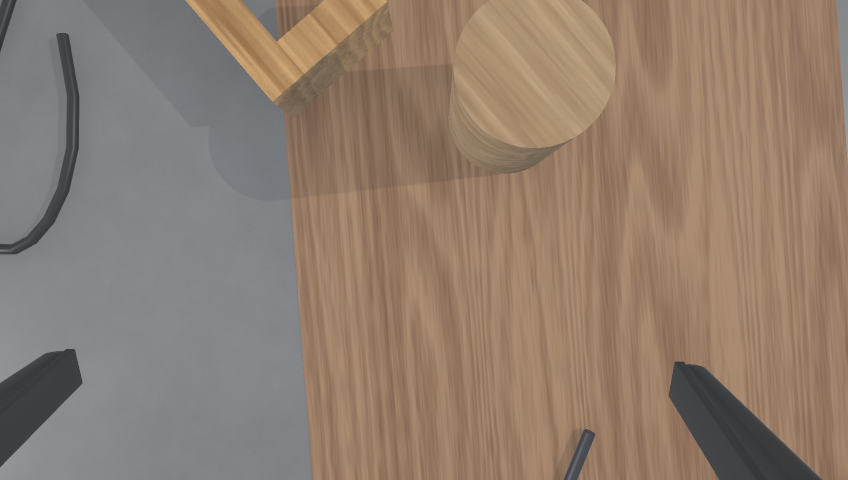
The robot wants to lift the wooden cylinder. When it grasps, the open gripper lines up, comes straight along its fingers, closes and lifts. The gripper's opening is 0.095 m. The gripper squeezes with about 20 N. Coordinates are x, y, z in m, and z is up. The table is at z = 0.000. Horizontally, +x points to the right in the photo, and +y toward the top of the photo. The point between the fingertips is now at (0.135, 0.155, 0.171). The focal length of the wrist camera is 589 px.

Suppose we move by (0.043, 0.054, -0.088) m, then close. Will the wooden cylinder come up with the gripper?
No
